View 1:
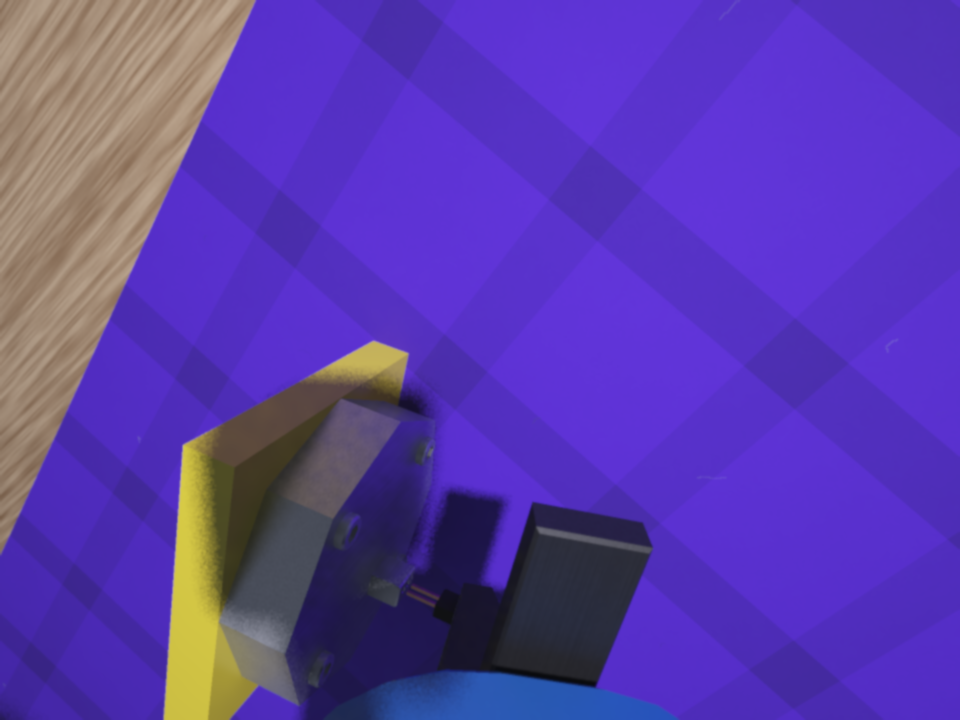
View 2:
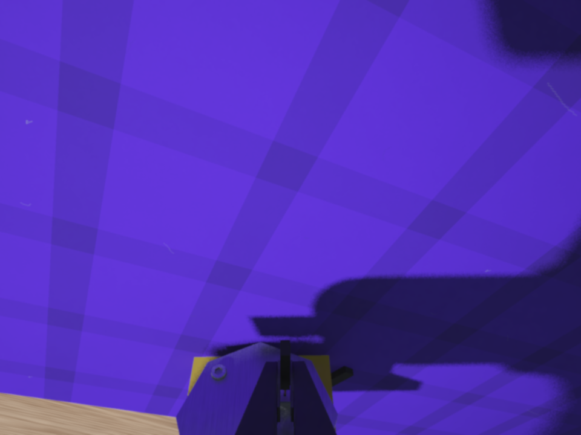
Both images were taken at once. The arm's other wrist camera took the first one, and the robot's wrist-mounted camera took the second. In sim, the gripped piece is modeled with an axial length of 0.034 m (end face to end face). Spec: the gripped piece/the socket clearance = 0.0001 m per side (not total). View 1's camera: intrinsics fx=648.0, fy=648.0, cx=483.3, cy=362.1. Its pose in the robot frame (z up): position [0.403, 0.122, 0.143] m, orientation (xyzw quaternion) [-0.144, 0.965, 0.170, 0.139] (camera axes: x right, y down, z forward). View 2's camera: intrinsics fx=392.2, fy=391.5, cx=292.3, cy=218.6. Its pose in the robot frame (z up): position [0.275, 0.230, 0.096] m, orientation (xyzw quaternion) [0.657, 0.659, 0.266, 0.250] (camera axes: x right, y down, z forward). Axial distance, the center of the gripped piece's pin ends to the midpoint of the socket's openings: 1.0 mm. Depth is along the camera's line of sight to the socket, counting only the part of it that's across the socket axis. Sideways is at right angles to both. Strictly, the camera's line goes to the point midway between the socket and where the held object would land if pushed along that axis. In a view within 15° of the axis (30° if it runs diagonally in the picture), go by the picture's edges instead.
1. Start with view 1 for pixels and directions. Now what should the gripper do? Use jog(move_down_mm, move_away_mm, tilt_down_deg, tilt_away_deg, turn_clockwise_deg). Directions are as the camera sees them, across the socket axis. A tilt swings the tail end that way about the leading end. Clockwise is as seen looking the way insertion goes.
jog(-0.1, 0.1, 0, 0, 0)
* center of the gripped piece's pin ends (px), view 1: (409, 588)
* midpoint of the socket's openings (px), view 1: (405, 586)
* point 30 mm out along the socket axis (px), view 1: (525, 640)
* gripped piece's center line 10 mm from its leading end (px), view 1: (448, 606)
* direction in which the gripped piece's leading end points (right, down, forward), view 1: [-0.92, -0.33, 0.22]
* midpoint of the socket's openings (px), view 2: (285, 391)
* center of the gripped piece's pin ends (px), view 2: (285, 390)
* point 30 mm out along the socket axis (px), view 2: (284, 355)
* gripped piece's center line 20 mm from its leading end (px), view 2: (285, 367)
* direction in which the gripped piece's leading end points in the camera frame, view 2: [-0.02, 0.73, 0.68]
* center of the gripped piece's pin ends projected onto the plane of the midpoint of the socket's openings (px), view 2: (285, 391)
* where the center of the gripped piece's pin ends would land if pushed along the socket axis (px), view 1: (405, 587)
